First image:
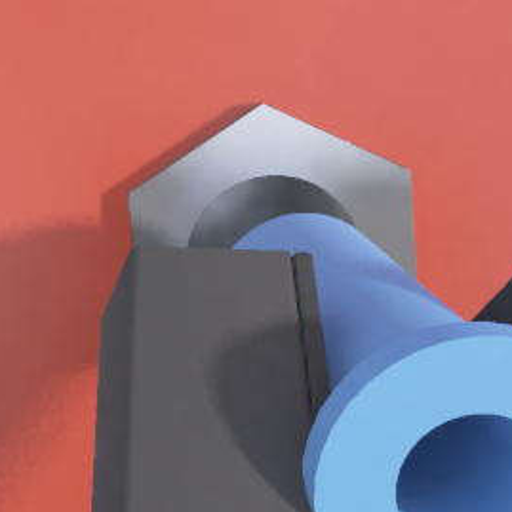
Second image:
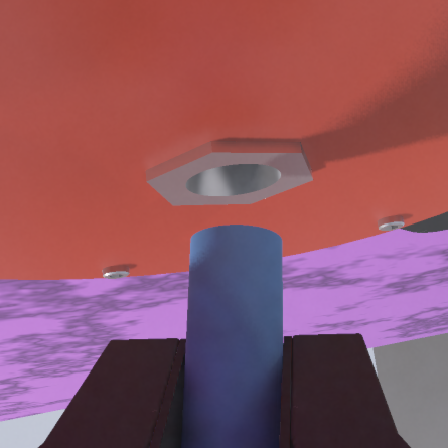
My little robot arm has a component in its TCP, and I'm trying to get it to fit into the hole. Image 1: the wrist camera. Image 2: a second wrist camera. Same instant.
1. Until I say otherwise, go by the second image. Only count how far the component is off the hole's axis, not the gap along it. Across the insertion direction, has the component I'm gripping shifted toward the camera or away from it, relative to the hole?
It has shifted toward the camera.
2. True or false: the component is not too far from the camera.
True
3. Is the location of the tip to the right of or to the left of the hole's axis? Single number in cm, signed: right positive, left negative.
-0.1
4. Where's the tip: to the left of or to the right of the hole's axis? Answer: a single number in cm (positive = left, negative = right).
+0.1
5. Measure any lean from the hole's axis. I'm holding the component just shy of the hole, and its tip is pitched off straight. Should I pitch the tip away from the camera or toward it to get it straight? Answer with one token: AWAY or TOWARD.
TOWARD
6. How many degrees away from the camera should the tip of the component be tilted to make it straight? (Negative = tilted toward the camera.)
-6°
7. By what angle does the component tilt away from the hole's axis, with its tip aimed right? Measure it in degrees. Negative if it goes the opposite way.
+7
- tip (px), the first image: (299, 295)
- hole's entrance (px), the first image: (273, 260)
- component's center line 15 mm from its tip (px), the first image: (377, 380)
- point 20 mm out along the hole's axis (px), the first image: (328, 323)
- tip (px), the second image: (236, 241)
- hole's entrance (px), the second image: (233, 181)
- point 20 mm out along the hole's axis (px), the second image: (252, 340)
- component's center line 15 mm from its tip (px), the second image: (234, 365)
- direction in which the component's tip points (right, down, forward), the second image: [-0.03, -0.90, 0.44]
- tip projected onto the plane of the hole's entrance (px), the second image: (229, 179)
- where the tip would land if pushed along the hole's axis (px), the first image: (279, 272)
